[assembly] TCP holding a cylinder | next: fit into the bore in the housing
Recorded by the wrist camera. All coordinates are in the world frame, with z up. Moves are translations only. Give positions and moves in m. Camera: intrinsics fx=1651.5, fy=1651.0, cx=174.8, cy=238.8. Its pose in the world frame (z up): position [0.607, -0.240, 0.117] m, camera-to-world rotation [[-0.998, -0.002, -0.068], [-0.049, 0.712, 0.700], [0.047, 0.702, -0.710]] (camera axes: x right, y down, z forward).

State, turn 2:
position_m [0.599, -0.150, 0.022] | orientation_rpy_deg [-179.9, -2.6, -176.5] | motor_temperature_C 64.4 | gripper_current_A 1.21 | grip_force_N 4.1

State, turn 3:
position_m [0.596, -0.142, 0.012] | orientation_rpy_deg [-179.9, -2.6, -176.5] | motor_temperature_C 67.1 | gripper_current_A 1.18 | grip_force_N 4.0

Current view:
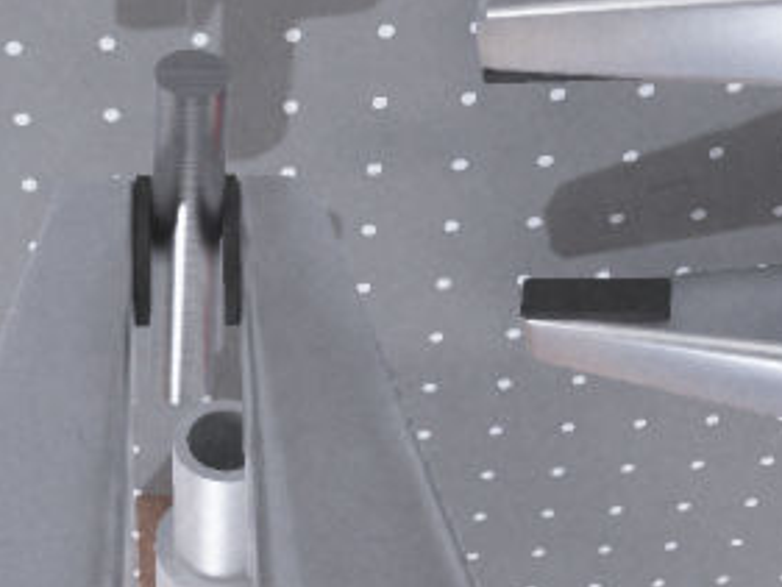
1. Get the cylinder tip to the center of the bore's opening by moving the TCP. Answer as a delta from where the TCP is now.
[-0.005, 0.012, -0.002]
